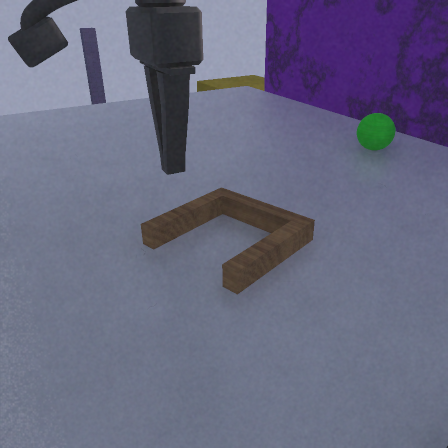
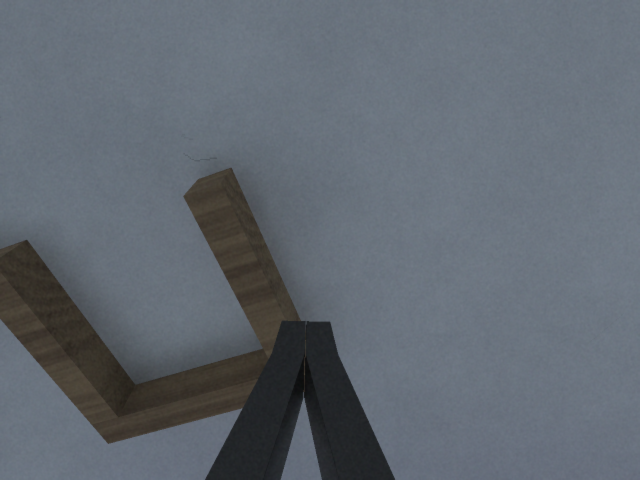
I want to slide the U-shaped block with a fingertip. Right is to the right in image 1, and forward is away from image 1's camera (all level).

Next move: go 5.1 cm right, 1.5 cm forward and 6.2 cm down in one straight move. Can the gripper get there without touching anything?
No
